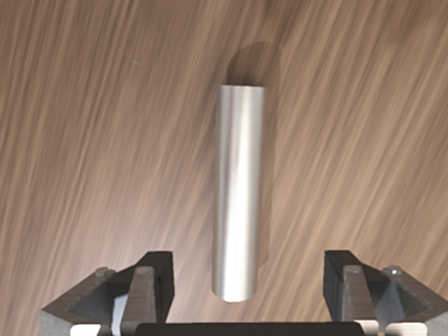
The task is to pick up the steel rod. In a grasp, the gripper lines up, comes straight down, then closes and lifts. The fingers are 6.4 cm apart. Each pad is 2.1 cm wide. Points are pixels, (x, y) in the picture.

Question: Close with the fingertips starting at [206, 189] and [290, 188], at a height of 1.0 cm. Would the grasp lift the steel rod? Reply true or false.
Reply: true
